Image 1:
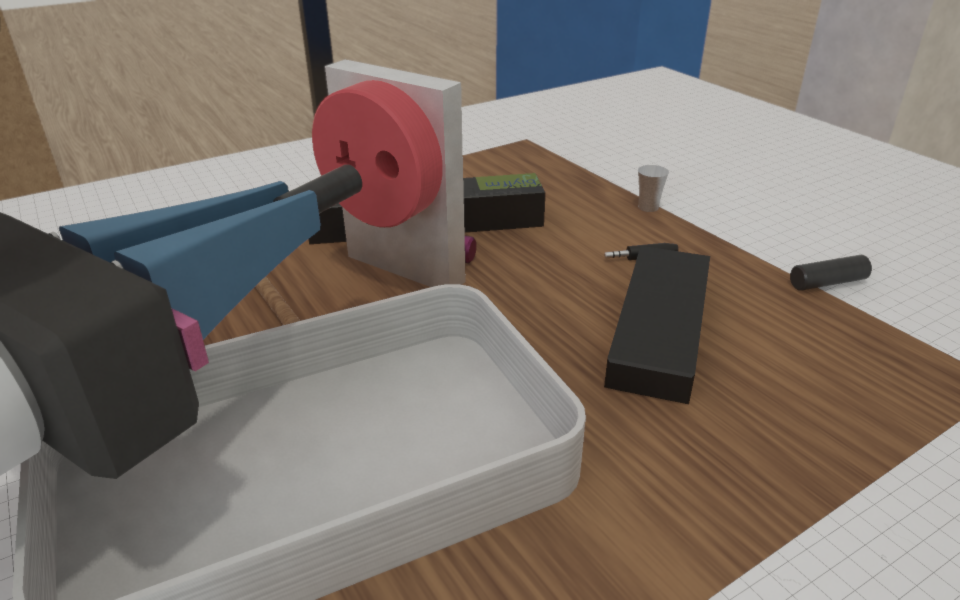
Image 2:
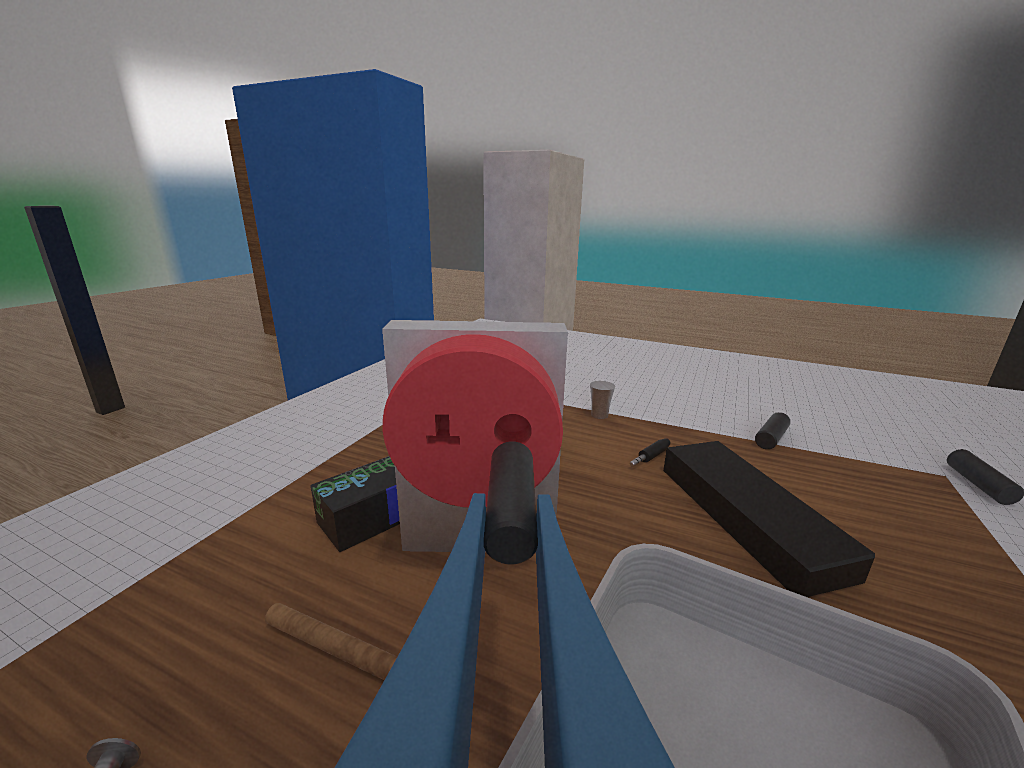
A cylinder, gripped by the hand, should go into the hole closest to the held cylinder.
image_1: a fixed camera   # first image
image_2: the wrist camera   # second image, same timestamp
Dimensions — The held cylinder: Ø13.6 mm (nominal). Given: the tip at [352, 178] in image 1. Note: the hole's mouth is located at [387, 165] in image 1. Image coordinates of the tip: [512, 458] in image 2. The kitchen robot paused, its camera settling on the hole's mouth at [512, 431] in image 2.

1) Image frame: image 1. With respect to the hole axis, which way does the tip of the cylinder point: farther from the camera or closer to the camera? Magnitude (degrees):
0 deg
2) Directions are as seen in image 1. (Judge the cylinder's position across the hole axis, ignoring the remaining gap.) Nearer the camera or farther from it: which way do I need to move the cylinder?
Farther from it.
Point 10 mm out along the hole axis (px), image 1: [372, 172]
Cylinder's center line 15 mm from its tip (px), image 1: [328, 190]
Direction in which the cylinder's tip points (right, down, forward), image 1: [0.56, -0.46, 0.69]
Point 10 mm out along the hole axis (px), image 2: [512, 444]
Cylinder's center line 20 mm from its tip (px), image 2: [511, 494]
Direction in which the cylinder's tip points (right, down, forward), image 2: [0.01, -0.37, 0.93]
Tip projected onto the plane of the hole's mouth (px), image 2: [512, 425]
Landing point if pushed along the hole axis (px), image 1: [386, 160]
